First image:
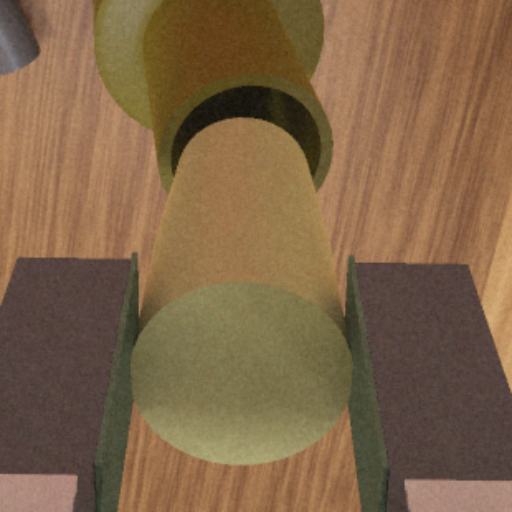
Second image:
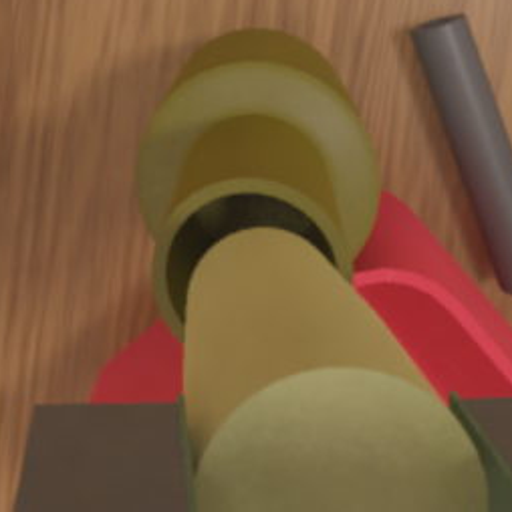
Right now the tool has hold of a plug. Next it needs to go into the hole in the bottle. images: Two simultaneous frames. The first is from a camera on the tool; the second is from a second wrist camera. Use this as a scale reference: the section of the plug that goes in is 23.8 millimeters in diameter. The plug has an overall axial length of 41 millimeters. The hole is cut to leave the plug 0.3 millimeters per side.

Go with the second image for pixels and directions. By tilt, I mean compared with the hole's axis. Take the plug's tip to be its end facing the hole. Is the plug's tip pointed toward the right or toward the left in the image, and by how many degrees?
Toward the left, 9°
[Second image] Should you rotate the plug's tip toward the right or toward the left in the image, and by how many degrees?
Toward the right, 9°
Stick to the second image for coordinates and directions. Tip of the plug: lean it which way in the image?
Right
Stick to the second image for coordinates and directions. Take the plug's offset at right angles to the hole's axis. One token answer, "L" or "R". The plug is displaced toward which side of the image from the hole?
R
